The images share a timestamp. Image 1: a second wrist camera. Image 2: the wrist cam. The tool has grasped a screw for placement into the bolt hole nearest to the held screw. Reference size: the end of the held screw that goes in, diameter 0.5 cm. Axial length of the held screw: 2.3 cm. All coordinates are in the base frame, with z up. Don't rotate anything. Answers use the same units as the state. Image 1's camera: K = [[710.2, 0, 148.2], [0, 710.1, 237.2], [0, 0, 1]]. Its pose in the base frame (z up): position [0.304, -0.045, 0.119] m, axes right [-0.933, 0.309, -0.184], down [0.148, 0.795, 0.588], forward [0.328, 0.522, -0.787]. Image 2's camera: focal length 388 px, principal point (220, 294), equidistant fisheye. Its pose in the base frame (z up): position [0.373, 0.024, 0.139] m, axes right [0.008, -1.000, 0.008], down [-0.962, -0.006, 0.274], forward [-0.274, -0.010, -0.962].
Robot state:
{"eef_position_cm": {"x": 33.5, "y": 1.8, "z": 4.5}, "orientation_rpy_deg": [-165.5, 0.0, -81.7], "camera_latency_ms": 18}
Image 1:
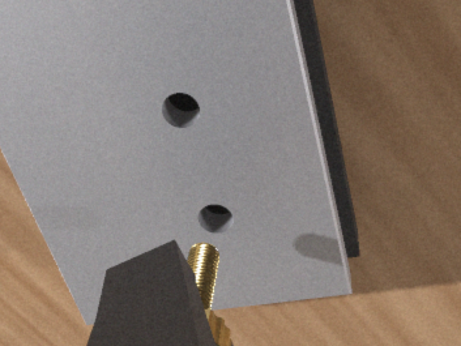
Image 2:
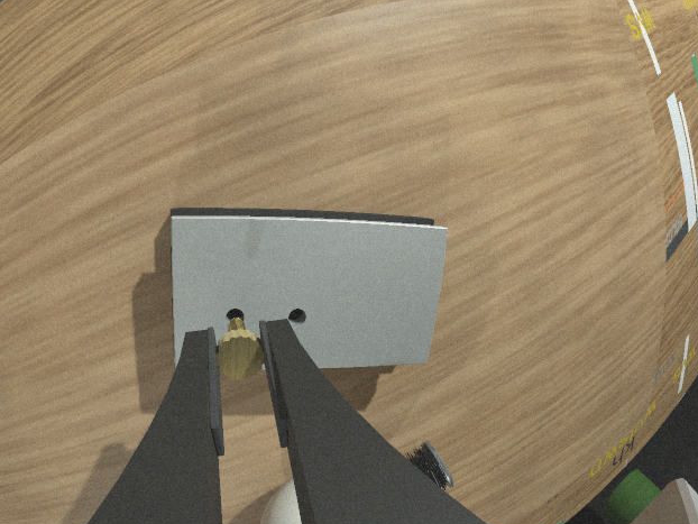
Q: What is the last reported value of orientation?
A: [-165.5, 0.0, -81.7]

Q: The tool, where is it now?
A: {"x": 33.5, "y": 1.8, "z": 4.5}
